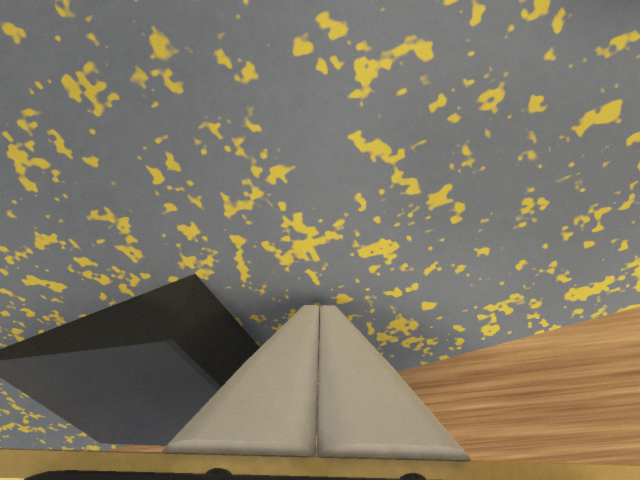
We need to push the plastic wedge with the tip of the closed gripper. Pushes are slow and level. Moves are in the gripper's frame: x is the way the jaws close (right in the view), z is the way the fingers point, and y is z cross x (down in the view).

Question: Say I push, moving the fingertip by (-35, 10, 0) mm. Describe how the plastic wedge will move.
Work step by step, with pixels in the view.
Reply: The push goes from (319, 319) to (200, 340).
In the view, it goes mostly left.
The center of mass is at (159, 381). Projected to the push's height, it's at (161, 377).
The push's line passes above the center of mass.
Pushing left, above the center of mass, turns it counterclockwise.
Answer: It slides, and turns counterclockwise by about 10° (seen from above).

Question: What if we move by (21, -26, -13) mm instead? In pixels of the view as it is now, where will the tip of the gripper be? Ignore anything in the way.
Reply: (413, 287)

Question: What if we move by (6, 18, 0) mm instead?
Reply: (336, 361)

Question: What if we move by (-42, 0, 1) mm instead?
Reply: (172, 314)
